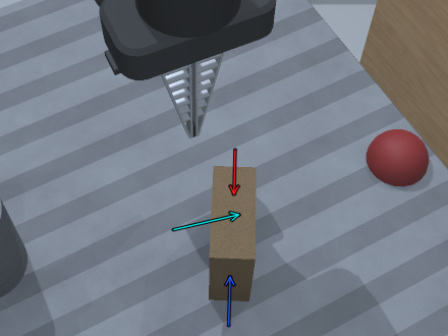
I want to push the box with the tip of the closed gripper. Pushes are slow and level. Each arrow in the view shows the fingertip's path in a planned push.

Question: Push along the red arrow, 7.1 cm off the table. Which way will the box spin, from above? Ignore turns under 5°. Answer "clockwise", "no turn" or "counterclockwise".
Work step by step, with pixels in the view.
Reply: The push goes from (235, 149) to (234, 194).
In the view, it goes mostly down.
The center of mass is at (231, 235). Projected to the push's height, it's at (232, 220).
The push's line passes through the center of mass.
Pushing down, through the center of mass, slides it with almost no turn.
Answer: no turn
